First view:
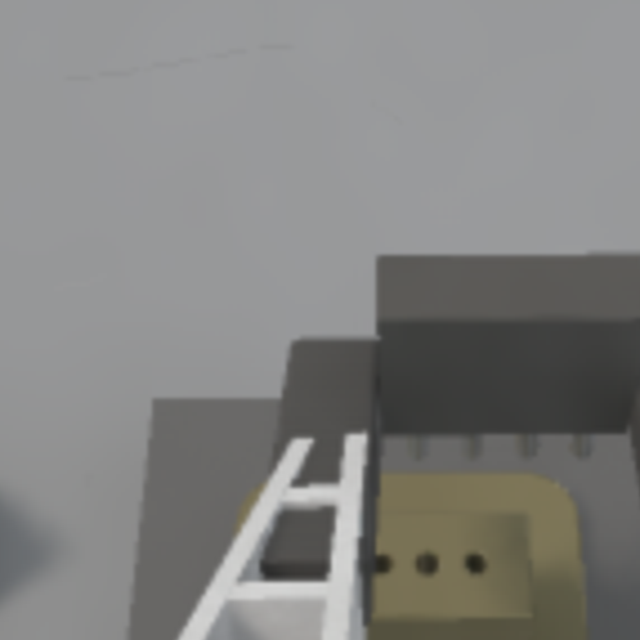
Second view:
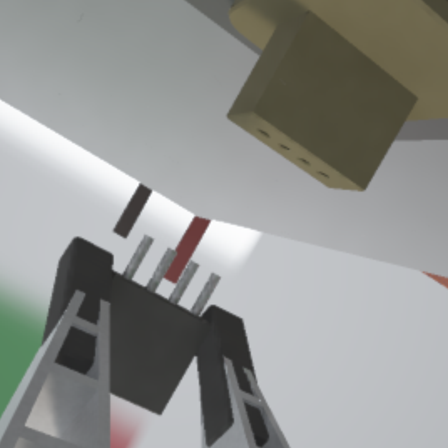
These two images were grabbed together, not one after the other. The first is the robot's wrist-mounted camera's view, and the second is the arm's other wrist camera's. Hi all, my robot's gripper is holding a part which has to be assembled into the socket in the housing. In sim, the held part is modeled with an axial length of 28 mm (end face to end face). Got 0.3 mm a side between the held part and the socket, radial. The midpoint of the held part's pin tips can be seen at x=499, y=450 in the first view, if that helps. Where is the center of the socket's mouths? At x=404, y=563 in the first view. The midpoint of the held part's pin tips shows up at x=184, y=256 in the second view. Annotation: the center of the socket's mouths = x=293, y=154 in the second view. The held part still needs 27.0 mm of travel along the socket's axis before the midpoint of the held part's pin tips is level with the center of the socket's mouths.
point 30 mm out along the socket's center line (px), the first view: x=400, y=434
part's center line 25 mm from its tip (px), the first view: x=510, y=308
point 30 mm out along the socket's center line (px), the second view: x=215, y=291
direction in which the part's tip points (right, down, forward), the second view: [0.49, -0.87, -0.03]
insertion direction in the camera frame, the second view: [0.49, -0.87, -0.03]
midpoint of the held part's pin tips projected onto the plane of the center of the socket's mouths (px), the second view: x=256, y=128
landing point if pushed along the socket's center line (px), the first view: x=491, y=564
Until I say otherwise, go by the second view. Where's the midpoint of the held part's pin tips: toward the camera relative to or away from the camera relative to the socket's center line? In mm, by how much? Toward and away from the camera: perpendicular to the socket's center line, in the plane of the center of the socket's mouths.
toward, 4 mm
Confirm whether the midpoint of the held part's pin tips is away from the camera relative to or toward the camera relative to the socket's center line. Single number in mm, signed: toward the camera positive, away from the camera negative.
4
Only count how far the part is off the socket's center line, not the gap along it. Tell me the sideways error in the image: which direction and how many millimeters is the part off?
Left, 8 mm
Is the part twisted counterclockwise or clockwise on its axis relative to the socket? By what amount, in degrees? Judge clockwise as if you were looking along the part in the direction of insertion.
0°
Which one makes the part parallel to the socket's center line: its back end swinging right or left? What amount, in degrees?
0°
